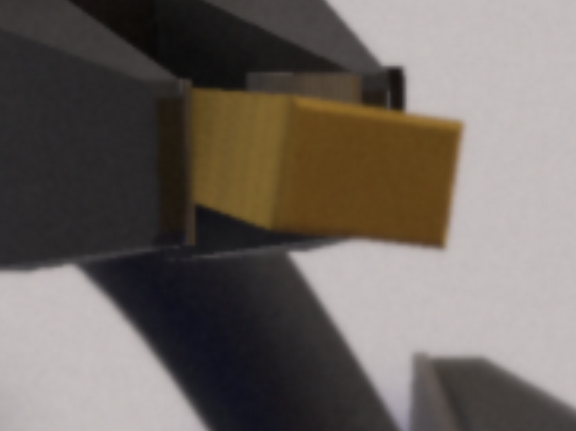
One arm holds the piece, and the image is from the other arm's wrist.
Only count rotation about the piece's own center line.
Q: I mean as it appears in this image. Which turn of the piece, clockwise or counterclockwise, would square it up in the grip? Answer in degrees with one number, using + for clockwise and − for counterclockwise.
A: -10
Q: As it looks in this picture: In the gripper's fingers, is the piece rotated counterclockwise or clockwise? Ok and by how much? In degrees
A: Clockwise, 10°
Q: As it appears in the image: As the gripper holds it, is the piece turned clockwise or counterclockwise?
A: Clockwise
